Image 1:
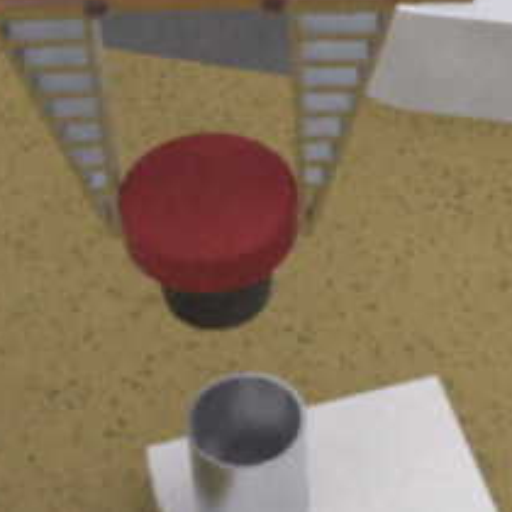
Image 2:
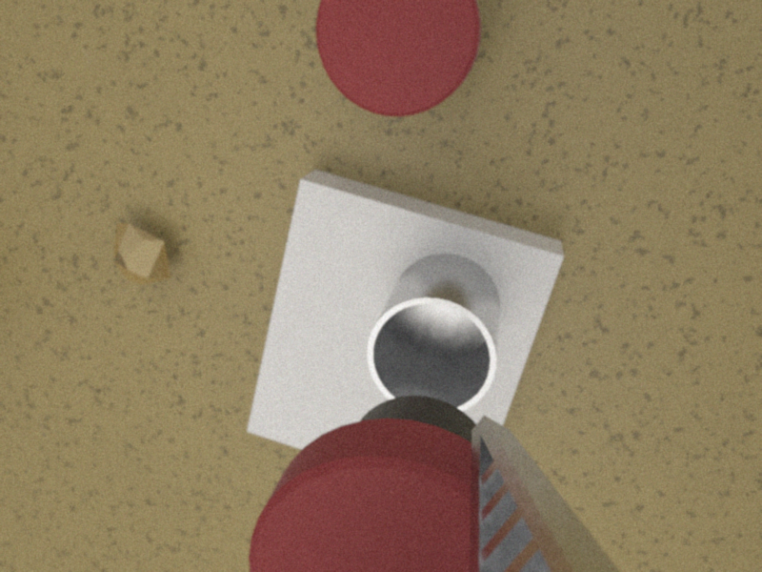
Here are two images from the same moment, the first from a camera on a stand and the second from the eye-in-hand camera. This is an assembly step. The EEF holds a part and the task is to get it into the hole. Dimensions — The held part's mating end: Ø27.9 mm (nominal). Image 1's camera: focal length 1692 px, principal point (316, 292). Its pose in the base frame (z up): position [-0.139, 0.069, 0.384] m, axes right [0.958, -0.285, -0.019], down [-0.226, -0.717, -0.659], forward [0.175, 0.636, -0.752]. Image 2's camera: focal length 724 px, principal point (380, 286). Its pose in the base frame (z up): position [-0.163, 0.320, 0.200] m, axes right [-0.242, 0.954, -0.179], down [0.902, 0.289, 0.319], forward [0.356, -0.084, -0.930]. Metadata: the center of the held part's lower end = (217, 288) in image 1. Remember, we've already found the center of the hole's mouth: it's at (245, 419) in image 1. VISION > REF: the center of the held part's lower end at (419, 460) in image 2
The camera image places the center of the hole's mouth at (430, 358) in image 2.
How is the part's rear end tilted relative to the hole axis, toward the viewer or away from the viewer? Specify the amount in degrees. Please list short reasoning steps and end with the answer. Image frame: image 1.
If it were straight, the part would be seen about 42° from end-on
It's seen about 41° from end-on
Its rear end leans 42 - 41 = 1° toward the viewer, so its leading end points away from the viewer
=> toward, 1°

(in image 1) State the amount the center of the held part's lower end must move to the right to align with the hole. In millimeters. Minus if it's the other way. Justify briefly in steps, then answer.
Leading end at (217, 288), hole at (245, 419)
Gap along the axis ≈ 48.2 mm
Pushed straight in, it lands at (229, 414)
Its miss has a component of 15.9 px to the left
Scale that way ≈ 3.97 px/mm
Offset = 15.9 / 3.97 = 4.0 mm
=> 4.0

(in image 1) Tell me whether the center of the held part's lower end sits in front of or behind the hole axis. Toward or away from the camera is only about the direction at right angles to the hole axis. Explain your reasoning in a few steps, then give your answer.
Image 1: leading end at (217, 288), hole at (245, 419)
Image 2: leading end at (419, 460), hole at (430, 358)
Let g be the gap along the axis, d the offset away from image 1's camera, and s the offset to the right in image 1
s ≈ -4.0 mm
In image 1 it looks 30.7 mm out along the axis: 0.6 g + 0.8 d + 0.01 s = 30.7
In image 2 it looks 2.9 mm across the axis (right is positive): 0.98 d - 0.21 s = 2.9
Solving: g = 48.4 mm, d = 2.1 mm
=> behind

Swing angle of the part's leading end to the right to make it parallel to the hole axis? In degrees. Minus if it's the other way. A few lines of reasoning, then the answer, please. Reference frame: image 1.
Leading end at (217, 288)
30 mm back along its center line: (207, 198)
If it were straight, that would be at (208, 197)
The difference has a component of 1.2 px to the left
At about 4.6 px/mm, that's 1.2 / 4.6 = 0.3 mm
Its rear end leans asin(0.3 / 30) = 1° that way, so its leading end points to the right
=> -1
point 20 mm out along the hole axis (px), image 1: (241, 370)
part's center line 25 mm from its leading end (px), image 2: (395, 554)
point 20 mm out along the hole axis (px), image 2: (419, 397)
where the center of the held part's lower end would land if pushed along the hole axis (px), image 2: (446, 349)
